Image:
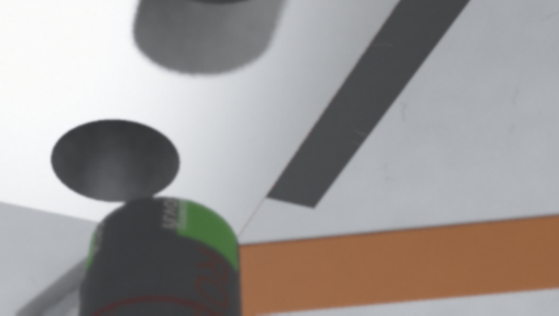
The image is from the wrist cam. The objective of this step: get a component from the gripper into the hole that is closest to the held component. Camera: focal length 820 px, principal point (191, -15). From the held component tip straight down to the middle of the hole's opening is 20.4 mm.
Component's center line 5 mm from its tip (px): (162, 282)
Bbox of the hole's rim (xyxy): [50, 118, 180, 203]
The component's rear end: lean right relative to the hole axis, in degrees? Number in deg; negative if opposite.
-2
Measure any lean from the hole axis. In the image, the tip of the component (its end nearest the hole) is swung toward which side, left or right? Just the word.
right
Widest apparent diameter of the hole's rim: 131 px
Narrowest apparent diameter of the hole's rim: 84 px
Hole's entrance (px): (115, 162)
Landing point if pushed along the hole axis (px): (166, 124)
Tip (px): (164, 250)
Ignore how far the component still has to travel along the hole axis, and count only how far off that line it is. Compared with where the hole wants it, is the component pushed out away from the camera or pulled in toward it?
Pulled in
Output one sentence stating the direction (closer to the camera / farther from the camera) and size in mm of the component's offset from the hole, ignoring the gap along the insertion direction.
The component is 8.8 mm closer to the camera.
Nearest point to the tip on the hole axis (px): (105, 288)
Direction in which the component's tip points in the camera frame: [0.02, -0.48, 0.88]
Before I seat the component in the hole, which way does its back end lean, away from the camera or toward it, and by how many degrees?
Toward the camera, by 9 degrees.
